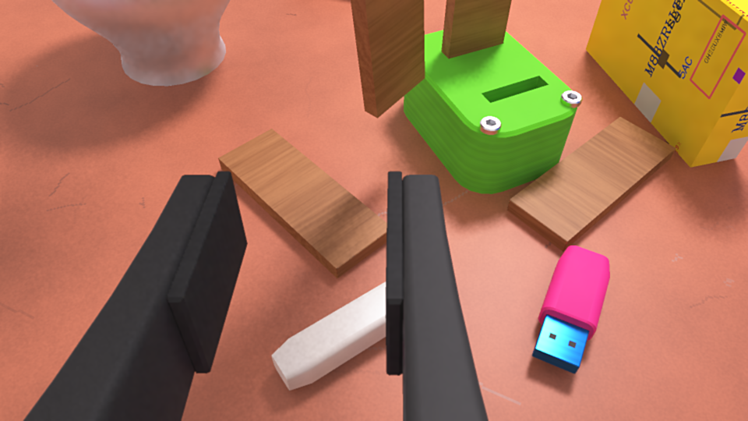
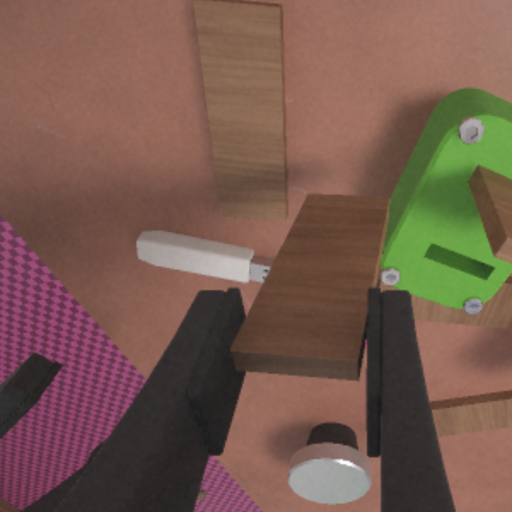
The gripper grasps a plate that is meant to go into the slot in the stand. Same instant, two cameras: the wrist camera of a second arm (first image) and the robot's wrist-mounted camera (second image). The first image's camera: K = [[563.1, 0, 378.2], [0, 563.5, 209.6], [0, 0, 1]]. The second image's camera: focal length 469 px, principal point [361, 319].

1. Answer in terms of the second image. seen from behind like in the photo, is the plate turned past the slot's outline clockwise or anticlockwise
anticlockwise

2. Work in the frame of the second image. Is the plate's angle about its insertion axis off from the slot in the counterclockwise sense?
Yes.

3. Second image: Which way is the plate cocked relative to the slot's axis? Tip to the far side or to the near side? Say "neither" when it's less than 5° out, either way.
neither

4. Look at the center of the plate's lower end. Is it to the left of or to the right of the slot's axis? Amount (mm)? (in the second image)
Left, 32 mm

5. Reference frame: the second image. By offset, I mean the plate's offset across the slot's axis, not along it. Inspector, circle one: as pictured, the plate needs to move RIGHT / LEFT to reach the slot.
Right

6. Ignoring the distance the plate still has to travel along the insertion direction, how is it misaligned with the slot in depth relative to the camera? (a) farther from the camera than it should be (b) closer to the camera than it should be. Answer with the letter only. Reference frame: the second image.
b

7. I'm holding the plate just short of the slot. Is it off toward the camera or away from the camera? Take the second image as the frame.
It's off toward the camera.

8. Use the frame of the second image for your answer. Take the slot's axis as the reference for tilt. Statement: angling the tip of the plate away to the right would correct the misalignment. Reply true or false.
false

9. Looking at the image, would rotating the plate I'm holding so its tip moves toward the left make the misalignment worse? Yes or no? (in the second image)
No

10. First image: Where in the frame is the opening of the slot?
[515, 88]

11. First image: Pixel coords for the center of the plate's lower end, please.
[395, 94]

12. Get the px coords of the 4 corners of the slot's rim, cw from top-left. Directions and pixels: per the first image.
[481, 93], [539, 75], [549, 84], [490, 103]

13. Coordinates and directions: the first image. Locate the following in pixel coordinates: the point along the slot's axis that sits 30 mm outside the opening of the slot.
[534, 6]

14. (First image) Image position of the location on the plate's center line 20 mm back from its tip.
[391, 42]

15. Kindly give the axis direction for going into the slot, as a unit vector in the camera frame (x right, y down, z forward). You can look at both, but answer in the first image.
[0.00, 0.66, 0.76]

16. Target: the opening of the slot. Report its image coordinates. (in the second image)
[459, 262]

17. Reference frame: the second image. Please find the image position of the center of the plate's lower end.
[348, 203]

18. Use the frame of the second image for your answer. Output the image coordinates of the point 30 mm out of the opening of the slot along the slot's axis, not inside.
[474, 322]

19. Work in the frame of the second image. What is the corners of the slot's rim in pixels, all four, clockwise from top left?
[431, 242], [495, 267], [486, 280], [423, 256]

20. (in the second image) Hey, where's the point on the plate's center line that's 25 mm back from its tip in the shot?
[333, 249]

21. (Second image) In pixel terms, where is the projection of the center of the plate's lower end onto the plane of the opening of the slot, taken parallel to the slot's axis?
[349, 195]

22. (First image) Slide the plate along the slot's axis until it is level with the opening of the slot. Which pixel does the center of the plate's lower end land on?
[395, 108]

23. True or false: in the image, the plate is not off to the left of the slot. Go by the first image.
False

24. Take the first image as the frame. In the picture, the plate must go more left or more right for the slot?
More right
